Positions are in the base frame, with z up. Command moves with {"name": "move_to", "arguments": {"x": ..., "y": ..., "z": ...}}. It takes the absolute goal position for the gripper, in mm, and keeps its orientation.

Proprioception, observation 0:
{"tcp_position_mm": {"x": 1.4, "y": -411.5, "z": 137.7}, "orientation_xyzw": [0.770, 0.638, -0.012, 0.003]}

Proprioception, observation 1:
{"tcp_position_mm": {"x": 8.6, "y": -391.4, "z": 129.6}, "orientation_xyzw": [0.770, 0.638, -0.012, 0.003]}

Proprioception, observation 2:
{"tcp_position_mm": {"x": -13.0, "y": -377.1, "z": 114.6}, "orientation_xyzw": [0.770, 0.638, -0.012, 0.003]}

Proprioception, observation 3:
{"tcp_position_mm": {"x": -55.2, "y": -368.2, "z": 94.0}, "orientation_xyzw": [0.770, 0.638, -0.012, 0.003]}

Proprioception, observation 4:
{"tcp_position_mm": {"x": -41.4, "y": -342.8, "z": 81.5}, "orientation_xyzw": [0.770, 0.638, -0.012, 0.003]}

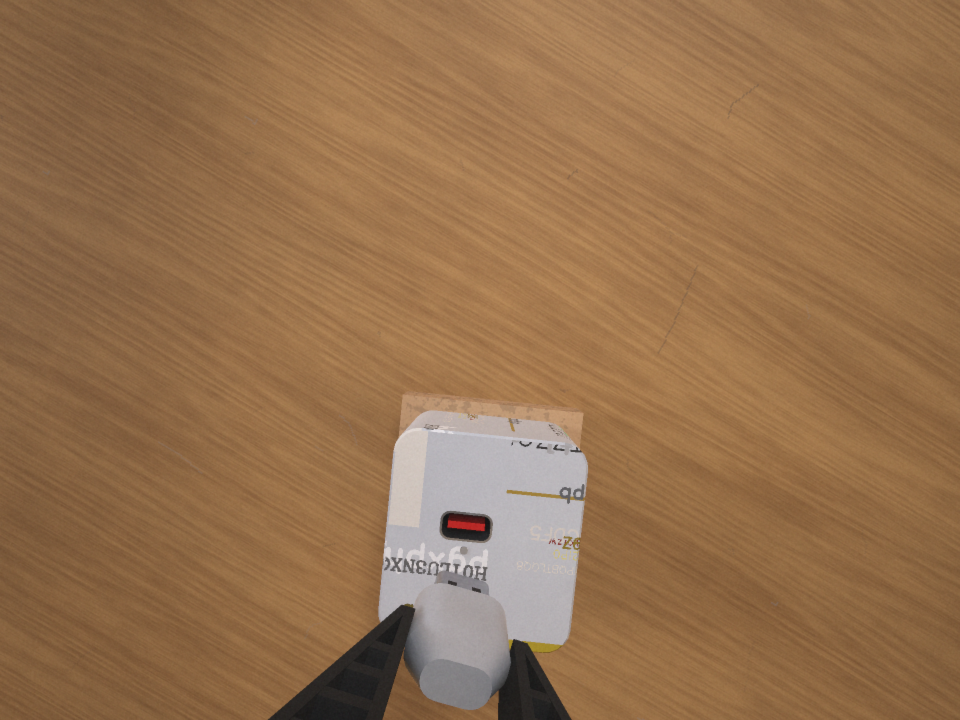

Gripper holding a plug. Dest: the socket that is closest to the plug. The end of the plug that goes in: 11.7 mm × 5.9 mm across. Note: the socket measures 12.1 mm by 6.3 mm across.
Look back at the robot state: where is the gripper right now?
{"x": -41.4, "y": -342.8, "z": 81.5}
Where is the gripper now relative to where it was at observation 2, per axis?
{"x": -28.4, "y": 34.3, "z": -33.1}
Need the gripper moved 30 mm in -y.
{"name": "move_to", "arguments": {"x": -41.4, "y": -372.8, "z": 81.5}}
